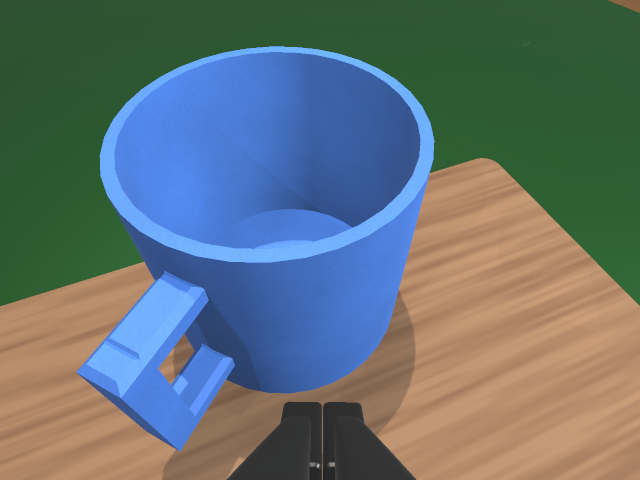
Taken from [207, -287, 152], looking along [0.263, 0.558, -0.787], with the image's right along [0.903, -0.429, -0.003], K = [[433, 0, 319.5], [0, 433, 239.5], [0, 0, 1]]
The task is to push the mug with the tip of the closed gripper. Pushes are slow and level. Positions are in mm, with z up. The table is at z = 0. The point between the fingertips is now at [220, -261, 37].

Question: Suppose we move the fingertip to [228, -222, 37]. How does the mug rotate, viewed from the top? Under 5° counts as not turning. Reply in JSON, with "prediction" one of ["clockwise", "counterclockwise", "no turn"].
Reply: {"prediction": "no turn"}
